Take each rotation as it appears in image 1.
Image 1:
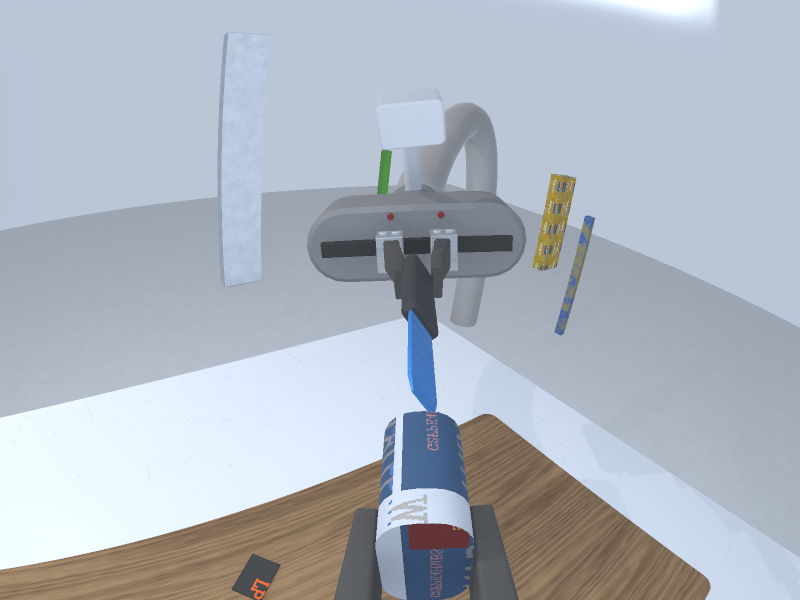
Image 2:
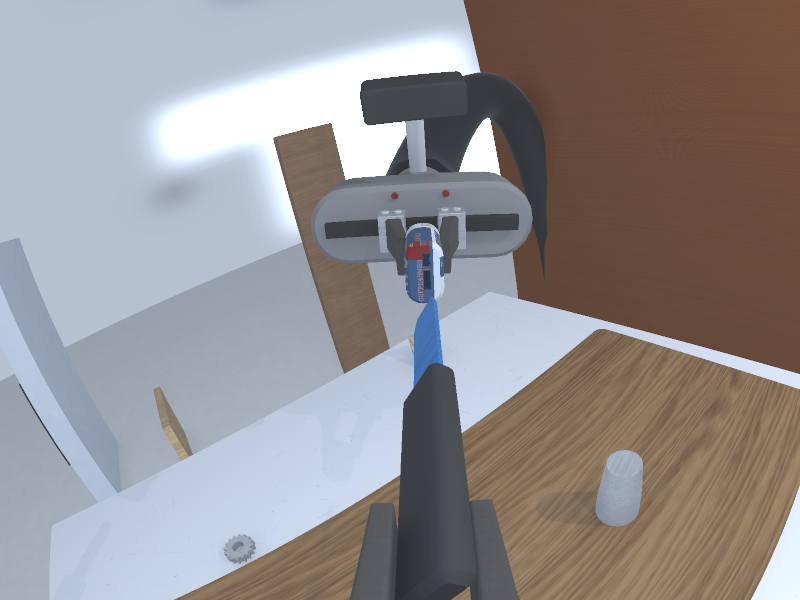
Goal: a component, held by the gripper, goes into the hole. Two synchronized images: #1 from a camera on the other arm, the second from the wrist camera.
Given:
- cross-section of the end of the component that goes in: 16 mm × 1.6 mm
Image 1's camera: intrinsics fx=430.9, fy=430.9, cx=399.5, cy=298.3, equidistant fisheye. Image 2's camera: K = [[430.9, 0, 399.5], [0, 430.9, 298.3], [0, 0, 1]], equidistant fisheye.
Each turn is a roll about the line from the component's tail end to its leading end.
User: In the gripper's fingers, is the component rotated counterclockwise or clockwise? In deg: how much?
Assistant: 31 deg counterclockwise
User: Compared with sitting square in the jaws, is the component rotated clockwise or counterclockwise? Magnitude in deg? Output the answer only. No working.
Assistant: 31 deg counterclockwise
